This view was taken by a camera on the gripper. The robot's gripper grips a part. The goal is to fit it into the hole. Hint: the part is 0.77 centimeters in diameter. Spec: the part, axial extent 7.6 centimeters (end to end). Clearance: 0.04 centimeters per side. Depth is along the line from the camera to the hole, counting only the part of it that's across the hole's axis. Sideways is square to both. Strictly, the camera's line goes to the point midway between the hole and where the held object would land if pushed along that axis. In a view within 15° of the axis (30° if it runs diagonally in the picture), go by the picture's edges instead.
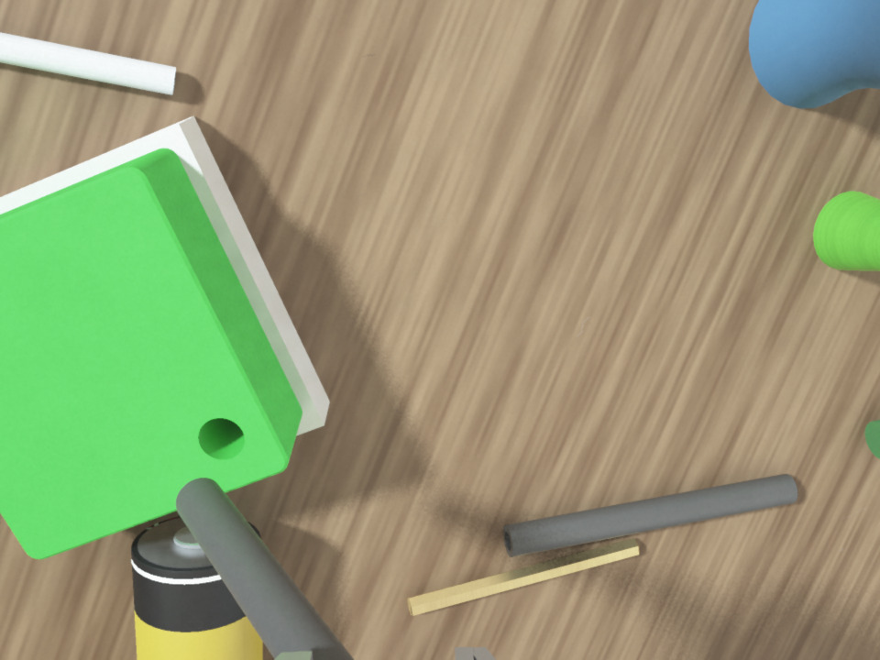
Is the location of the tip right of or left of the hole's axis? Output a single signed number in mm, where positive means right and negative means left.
0.7

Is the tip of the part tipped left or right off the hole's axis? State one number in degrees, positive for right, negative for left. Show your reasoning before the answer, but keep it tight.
Tip at (198, 499)
30 mm back along its center line: (270, 599)
If it were straight, that would be at (146, 615)
The difference has a component of 107.4 px right
At about 7.52 px/mm, that's 107.4 / 7.52 = 14.3 mm
Its tail end leans asin(14.3 / 30) = 28° that way, so its tip points left
Answer: -28

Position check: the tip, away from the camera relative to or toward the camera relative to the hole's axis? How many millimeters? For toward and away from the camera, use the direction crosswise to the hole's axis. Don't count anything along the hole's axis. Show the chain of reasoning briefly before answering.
Tip at (198, 499), hole at (221, 439)
Gap along the axis ≈ 19.0 mm
Pushed straight in, it lands at (222, 445)
Its miss has a component of 5.6 px away from the camera
Scale that way ≈ 4.92 px/mm
Offset = 5.6 / 4.92 = 1.1 mm
Answer: away, 1.1 mm

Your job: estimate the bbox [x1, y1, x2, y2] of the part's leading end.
[175, 477, 221, 520]

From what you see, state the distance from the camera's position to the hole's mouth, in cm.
17.2 cm

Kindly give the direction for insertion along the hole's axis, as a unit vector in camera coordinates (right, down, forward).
[-0.02, -0.34, 0.94]

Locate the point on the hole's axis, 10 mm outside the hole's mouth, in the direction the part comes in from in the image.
(209, 465)

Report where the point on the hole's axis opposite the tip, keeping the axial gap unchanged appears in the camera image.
(197, 491)
